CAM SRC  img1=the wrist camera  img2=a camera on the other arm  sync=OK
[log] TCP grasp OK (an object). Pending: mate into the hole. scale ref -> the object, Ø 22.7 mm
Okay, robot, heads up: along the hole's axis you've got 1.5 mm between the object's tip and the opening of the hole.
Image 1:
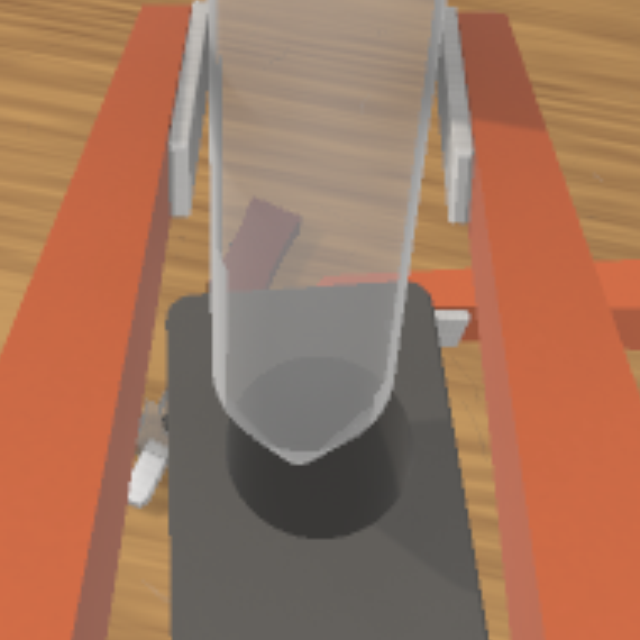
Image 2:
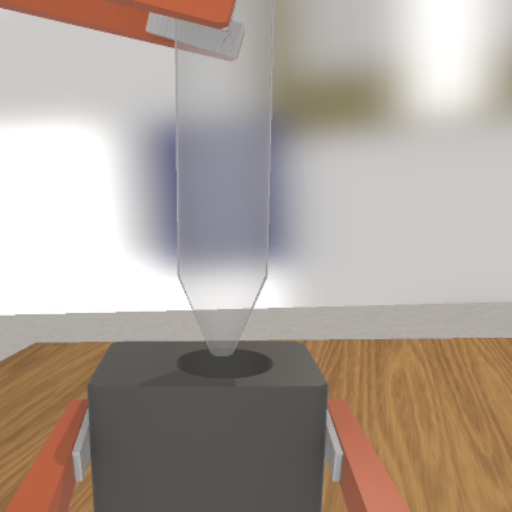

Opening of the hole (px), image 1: (319, 443)
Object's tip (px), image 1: (298, 443)
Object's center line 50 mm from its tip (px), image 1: (312, 222)
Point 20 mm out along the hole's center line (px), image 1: (326, 364)
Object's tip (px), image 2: (222, 353)
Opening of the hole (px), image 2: (224, 362)
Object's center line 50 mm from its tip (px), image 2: (223, 154)
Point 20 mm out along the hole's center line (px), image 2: (225, 285)
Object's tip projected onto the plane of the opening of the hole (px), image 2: (222, 358)
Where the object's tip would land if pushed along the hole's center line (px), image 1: (298, 449)

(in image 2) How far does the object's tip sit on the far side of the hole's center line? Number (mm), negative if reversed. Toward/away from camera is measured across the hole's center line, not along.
2.9

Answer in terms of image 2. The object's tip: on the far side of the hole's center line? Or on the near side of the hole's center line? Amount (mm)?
Far side, 2.9 mm

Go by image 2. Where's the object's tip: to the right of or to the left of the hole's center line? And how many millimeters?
Left, 0.7 mm

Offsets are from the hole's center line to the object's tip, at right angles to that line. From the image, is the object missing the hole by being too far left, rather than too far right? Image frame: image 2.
Yes

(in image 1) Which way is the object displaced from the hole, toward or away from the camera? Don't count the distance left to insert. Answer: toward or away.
toward
